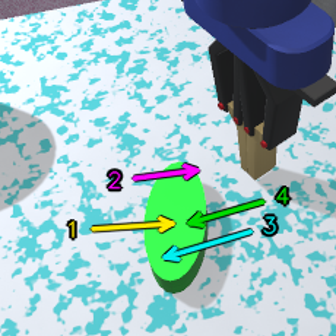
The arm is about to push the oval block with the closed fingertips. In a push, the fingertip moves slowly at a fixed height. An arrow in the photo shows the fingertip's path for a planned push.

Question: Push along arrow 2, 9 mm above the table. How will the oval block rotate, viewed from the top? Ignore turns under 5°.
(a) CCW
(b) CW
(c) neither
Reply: b
